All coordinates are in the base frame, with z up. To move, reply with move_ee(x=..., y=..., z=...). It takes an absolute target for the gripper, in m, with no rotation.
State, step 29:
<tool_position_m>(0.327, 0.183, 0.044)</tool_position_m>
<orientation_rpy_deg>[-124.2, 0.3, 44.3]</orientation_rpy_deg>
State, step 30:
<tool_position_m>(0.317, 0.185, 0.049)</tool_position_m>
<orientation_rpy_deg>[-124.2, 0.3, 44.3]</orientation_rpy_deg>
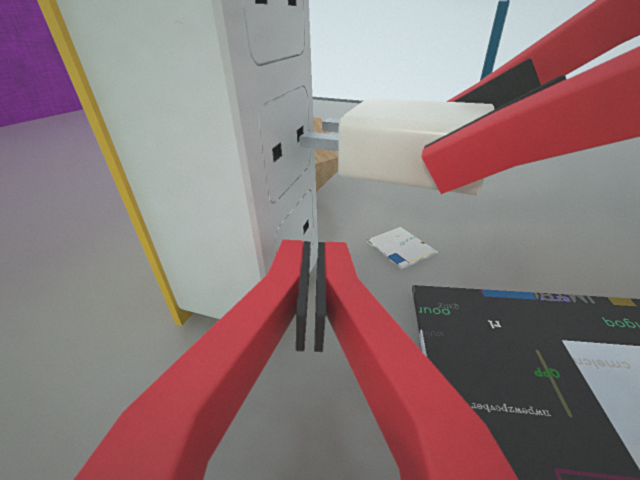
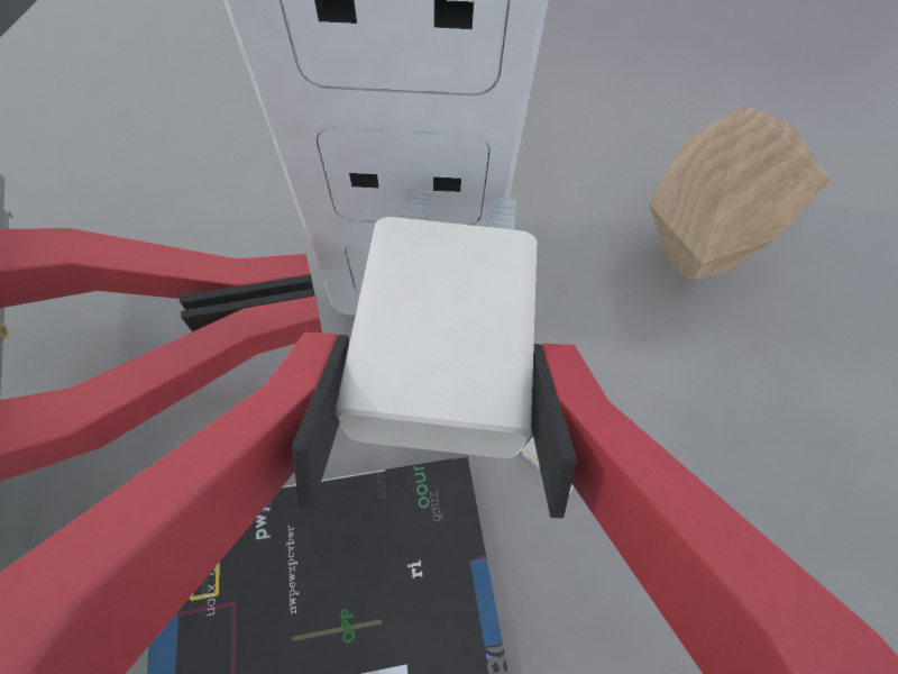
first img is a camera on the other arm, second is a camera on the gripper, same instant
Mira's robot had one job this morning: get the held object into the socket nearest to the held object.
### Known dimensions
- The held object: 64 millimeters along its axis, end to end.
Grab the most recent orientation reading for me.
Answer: [-124.2, 0.3, 44.3]
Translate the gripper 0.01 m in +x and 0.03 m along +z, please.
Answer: move_ee(x=0.327, y=0.185, z=0.079)
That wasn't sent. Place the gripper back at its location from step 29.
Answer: move_ee(x=0.327, y=0.183, z=0.044)
